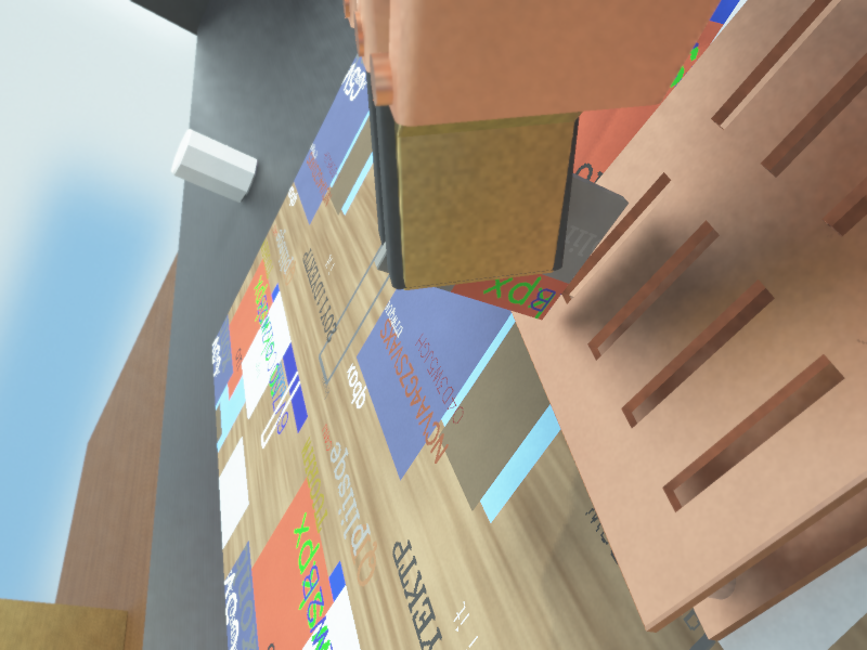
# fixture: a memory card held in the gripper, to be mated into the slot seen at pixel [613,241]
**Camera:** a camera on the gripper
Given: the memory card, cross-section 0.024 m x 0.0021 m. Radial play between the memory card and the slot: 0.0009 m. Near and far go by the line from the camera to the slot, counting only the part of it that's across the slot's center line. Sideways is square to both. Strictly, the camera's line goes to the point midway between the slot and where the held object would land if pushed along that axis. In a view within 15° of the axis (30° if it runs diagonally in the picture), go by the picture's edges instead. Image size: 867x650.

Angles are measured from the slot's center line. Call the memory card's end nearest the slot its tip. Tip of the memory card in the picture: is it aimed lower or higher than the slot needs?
higher
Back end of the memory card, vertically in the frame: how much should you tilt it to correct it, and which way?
4°, up
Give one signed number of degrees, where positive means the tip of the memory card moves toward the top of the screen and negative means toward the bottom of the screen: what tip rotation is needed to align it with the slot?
-4
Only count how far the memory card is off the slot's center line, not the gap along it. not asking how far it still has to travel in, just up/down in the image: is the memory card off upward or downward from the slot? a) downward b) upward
a
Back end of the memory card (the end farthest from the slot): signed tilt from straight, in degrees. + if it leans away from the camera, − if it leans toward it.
-2°
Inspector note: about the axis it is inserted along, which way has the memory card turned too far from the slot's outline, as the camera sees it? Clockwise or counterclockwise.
counterclockwise
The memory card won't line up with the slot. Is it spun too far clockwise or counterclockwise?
It's spun 3° too far counterclockwise.
